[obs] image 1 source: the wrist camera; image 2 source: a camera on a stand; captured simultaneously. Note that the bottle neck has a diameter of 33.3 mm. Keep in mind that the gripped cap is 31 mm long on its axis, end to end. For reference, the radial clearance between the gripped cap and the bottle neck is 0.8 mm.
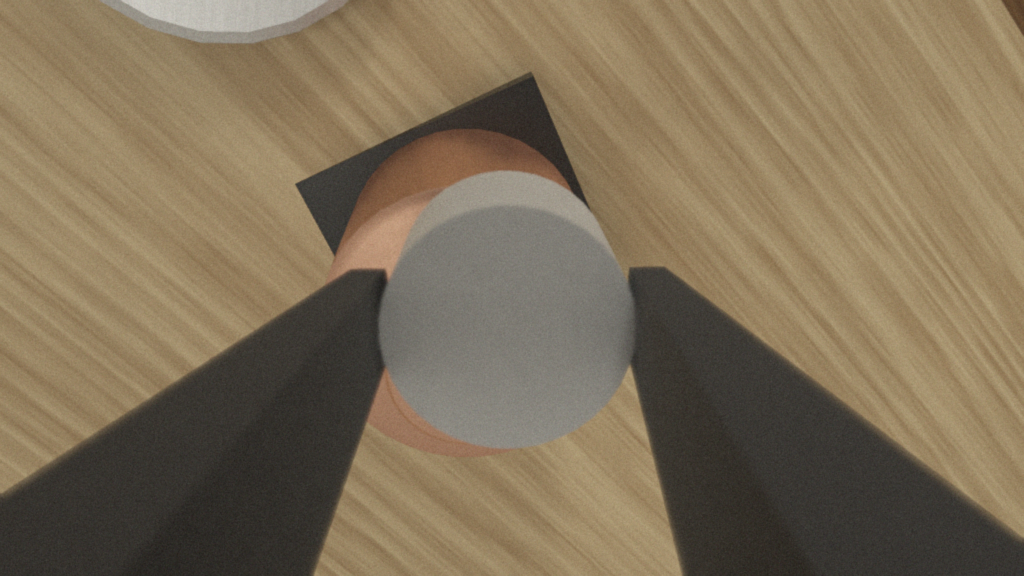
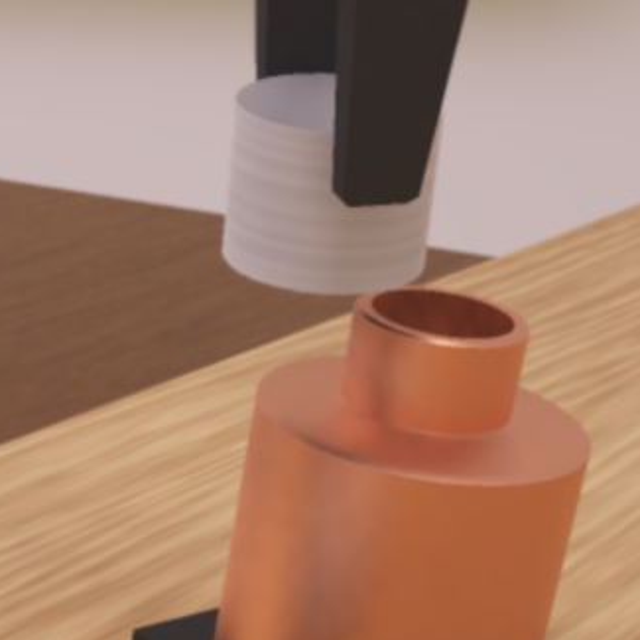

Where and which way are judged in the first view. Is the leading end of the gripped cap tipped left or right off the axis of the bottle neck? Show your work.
Leading end at (506, 275)
30 mm back along its center line: (507, 329)
If it were straight, that would be at (514, 345)
The difference has a component of 6.1 px left
At about 6.69 px/mm, that's 6.1 / 6.69 = 0.9 mm
Its rear end leans asin(0.9 / 30) = 2° that way, so its leading end points right
Answer: right
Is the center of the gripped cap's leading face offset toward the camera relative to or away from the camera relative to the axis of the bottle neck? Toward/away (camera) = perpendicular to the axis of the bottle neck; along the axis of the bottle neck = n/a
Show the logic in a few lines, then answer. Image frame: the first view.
The first view: leading end at (506, 275), bottle neck at (469, 372)
The second view: leading end at (322, 258), bottle neck at (442, 313)
Let g be the gap along the axis, d the offset away from the first view's camera, and s the offset to the right in the first view
s ≈ 8.0 mm
In the first view it looks -17.4 mm out along the axis: 0.45 g + 0.89 d - 0.04 s = -17.4
In the second view it looks 6.5 mm out along the axis: 0.95 g + 0.15 d + 0.27 s = 6.5
Solving: g = 8.3 mm, d = -23.4 mm
Answer: toward
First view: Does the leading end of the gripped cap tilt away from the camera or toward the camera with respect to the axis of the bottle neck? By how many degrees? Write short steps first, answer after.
If it were straight, the gripped cap would be seen about 21° from end-on
It's seen about 16° from end-on
Its rear end leans 21 - 16 = 5° toward the camera, so its leading end points away from the camera
Answer: away, 5°
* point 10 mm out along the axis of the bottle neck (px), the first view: (469, 396)
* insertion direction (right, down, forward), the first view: [-0.05, -0.36, 0.93]
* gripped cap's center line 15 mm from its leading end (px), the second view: (330, 183)
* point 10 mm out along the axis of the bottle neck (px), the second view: (452, 264)
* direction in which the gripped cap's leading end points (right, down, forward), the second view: [0.00, 0.89, 0.46]
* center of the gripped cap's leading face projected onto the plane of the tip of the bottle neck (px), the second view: (315, 297)
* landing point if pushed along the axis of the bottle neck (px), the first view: (504, 260)
